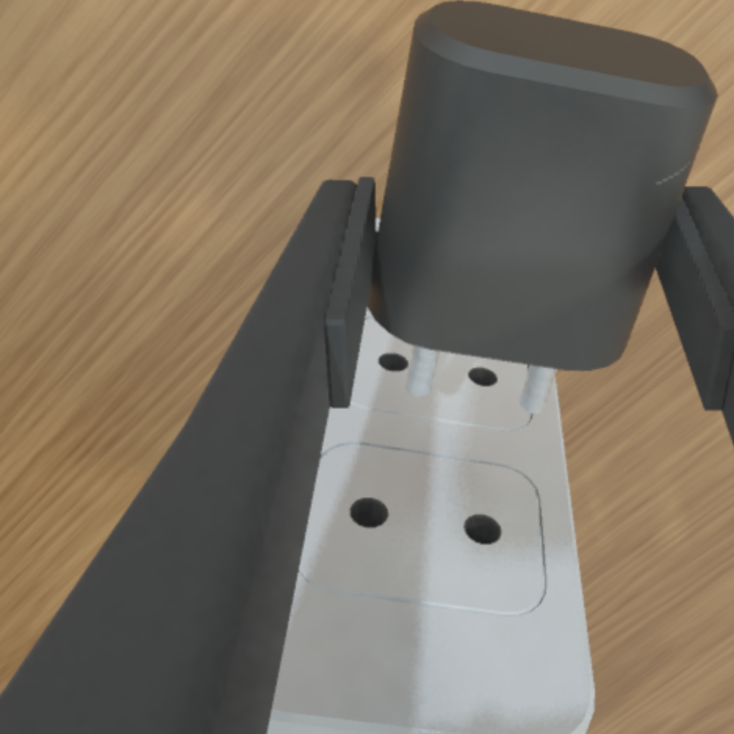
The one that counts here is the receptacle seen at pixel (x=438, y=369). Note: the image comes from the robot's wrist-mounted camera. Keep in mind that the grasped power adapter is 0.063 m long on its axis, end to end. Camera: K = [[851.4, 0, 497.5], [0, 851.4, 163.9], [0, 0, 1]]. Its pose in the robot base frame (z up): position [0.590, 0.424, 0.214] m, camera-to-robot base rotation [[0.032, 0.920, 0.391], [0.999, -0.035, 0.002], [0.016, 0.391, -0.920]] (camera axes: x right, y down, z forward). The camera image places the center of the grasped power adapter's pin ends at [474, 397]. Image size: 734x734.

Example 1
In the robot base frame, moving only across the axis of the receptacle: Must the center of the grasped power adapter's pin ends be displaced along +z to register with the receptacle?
no
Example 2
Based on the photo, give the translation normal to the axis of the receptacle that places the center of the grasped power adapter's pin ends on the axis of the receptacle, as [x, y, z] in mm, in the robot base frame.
[-0.9, -3.9, -33.8]
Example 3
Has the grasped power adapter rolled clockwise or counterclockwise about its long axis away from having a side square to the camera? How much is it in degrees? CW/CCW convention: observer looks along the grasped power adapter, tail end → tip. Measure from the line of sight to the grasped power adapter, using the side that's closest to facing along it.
counterclockwise, 10°
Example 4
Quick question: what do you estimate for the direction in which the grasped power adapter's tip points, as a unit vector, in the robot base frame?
[0.97, -0.24, -0.09]
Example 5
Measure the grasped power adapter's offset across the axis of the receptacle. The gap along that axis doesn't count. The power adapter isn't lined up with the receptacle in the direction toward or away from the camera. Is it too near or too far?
Too near
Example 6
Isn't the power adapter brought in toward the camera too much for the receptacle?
Yes
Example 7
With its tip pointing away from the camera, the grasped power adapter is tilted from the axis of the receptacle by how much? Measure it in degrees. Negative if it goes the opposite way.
5
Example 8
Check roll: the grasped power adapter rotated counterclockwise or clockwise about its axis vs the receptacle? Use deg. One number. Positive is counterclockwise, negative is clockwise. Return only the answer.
1
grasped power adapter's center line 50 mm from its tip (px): [547, 128]
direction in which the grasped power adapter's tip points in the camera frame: [-0.21, 0.86, 0.46]
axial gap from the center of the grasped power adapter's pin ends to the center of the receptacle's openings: 21 mm
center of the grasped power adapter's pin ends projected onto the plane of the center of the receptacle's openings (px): [451, 492]
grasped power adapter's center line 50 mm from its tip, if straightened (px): [544, 115]
